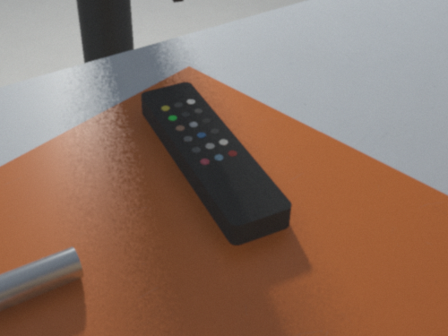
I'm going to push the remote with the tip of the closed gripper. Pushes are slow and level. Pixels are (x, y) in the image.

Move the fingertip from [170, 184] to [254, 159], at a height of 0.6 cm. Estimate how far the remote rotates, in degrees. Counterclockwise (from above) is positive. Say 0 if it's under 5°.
35
